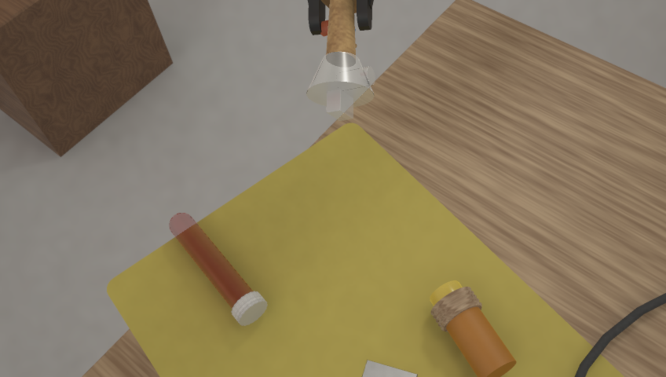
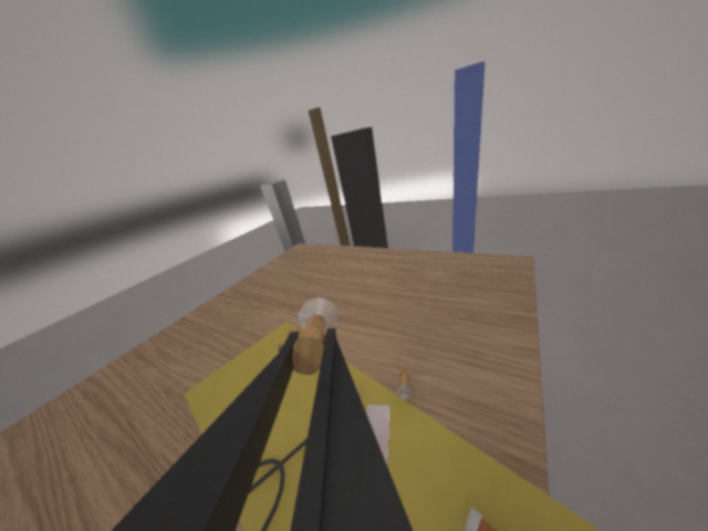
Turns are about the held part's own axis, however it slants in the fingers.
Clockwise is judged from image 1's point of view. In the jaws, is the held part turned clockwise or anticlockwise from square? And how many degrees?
anticlockwise, 16°

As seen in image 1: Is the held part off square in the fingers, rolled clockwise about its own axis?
no

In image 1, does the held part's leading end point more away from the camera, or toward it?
toward

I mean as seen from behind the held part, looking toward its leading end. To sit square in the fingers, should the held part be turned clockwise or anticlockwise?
anticlockwise

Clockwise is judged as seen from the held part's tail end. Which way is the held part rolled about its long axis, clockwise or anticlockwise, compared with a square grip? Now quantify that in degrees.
clockwise, 16°
